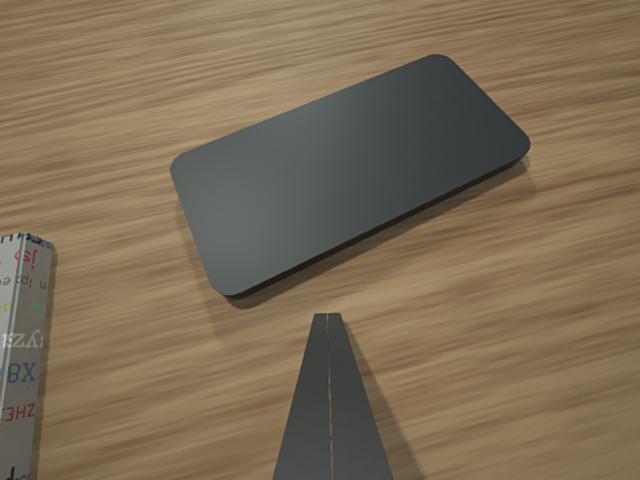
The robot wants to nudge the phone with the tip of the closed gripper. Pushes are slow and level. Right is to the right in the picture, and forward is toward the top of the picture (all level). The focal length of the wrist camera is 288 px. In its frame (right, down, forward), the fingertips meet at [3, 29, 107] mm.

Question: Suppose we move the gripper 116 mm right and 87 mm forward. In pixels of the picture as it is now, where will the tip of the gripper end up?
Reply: [569, 128]

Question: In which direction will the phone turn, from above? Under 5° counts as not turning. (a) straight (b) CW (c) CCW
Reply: a
